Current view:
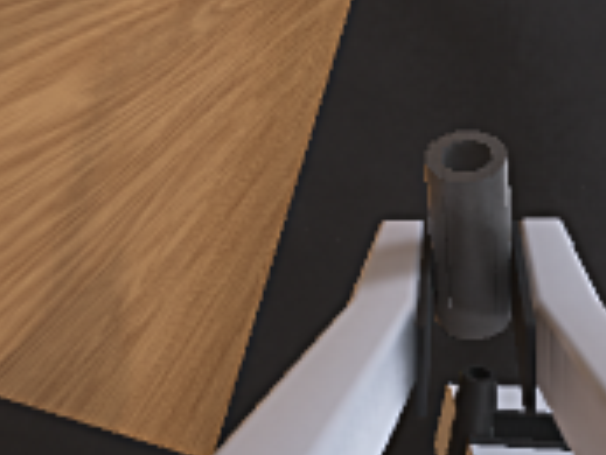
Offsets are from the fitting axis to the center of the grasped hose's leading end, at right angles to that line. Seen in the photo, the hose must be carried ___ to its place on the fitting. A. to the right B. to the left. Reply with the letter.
A
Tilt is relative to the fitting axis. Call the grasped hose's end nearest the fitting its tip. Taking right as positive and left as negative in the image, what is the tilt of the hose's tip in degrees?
8°
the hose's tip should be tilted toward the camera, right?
yes
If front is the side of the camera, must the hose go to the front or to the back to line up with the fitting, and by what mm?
To the back, 2.4 mm.
